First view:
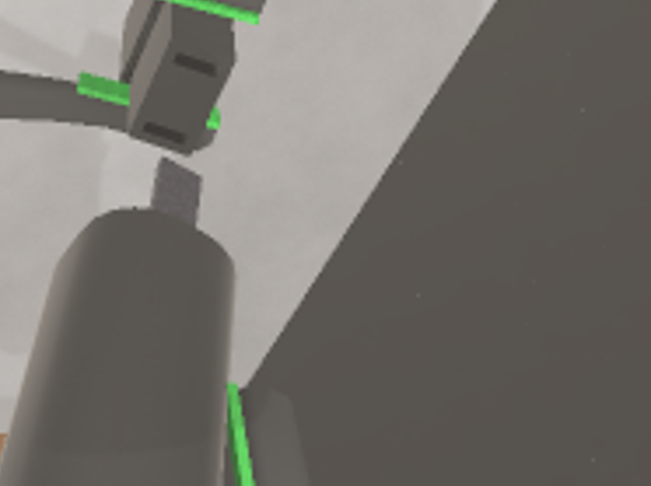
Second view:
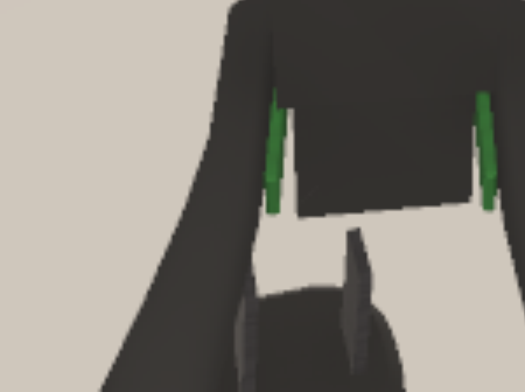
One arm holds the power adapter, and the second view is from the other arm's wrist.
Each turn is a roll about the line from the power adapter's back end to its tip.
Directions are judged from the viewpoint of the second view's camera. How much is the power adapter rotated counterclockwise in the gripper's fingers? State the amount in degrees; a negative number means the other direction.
30
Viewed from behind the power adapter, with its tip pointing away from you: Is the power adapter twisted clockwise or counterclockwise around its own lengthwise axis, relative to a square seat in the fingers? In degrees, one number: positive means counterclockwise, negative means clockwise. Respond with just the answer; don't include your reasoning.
-30
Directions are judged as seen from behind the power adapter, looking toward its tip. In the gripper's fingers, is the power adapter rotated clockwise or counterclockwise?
clockwise
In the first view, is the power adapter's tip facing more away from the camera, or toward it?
away
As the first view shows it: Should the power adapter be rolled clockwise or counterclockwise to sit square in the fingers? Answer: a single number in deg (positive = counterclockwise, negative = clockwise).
30
